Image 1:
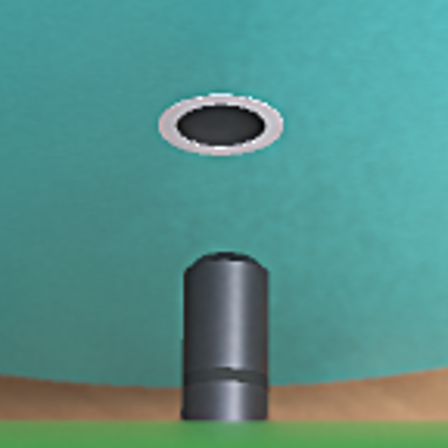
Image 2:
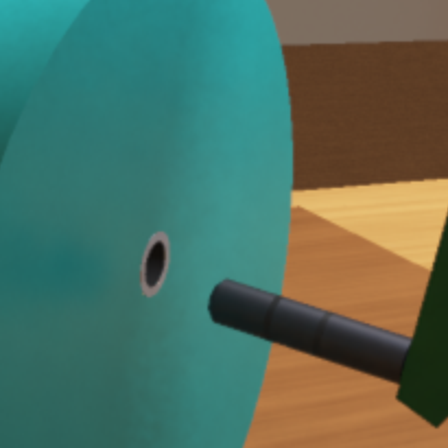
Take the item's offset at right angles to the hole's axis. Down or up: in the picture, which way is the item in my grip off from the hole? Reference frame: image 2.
down
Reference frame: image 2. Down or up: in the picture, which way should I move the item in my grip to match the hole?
up
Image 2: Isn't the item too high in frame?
No
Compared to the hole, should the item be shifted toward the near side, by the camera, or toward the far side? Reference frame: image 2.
Toward the near side, 1.2 mm.
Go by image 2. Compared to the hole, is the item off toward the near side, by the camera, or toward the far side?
Toward the far side, 1.2 mm.
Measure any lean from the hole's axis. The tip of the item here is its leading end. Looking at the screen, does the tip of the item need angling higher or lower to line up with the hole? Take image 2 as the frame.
Lower
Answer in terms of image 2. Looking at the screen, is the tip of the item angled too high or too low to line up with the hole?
Too high
